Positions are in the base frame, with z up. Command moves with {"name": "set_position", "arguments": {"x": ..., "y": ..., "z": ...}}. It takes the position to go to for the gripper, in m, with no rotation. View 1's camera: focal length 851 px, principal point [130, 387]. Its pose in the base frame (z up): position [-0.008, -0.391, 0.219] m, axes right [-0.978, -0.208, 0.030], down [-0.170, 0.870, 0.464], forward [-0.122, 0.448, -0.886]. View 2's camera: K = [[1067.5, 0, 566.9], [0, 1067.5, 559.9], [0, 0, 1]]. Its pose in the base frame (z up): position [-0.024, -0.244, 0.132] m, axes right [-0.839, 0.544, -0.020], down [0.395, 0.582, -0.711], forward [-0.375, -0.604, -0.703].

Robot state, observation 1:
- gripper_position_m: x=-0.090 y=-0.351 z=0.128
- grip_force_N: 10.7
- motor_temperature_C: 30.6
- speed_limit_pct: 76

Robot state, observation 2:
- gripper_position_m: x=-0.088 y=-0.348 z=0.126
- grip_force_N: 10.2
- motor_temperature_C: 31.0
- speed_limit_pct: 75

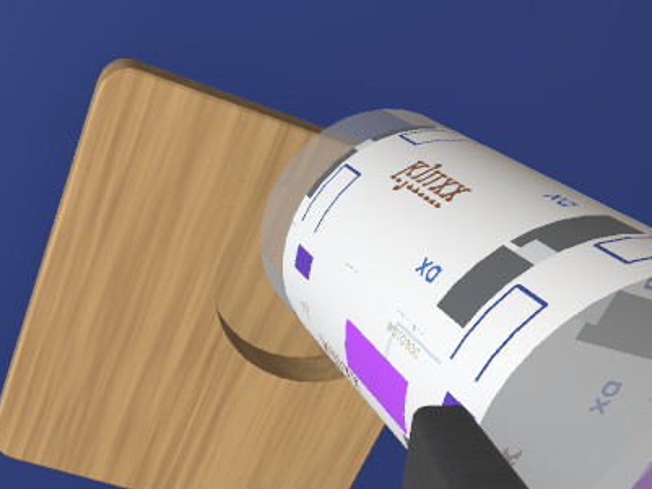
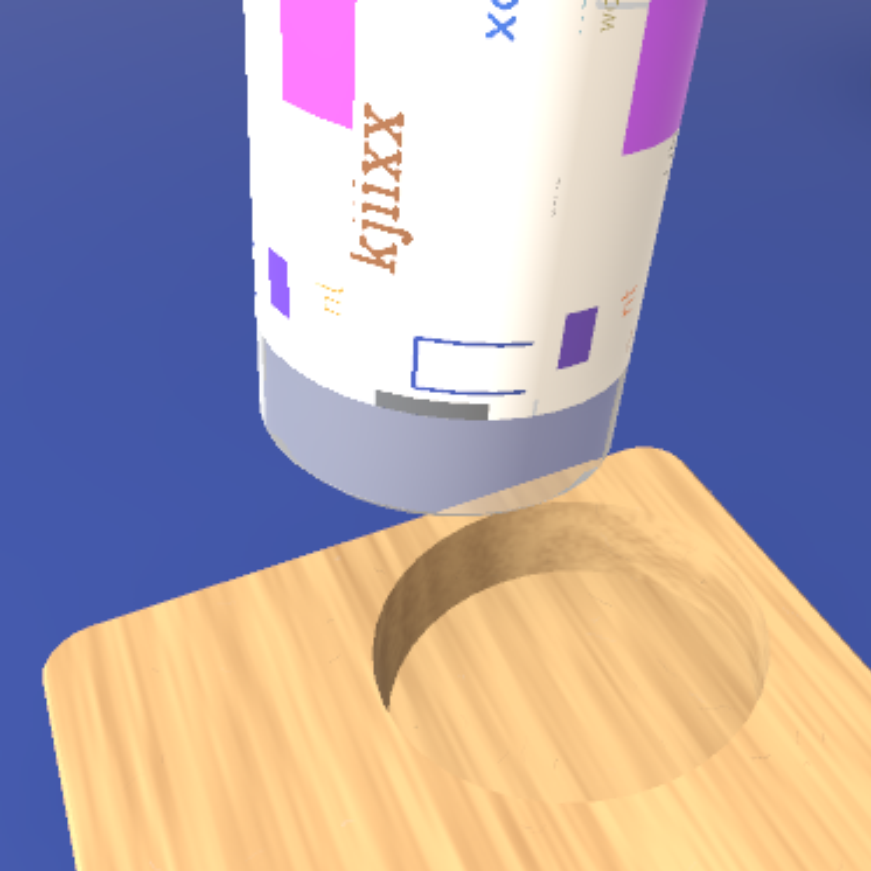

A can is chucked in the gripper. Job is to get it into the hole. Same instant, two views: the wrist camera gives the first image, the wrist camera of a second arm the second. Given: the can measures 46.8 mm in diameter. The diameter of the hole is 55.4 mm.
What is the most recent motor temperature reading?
31.0 C

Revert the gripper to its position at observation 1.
{"name": "set_position", "arguments": {"x": -0.090, "y": -0.351, "z": 0.128}}
